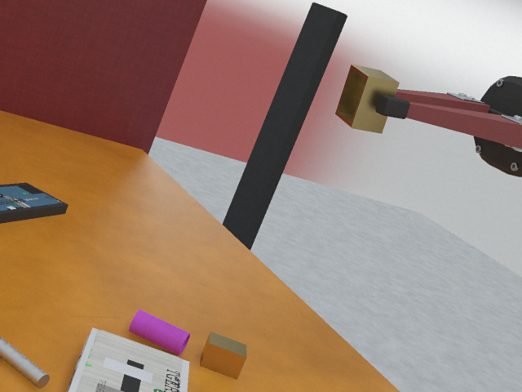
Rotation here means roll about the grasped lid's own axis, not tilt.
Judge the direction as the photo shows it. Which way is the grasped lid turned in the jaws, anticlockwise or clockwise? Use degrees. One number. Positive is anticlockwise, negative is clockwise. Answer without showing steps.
-5

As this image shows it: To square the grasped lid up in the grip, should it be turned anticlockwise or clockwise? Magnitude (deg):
5° anticlockwise
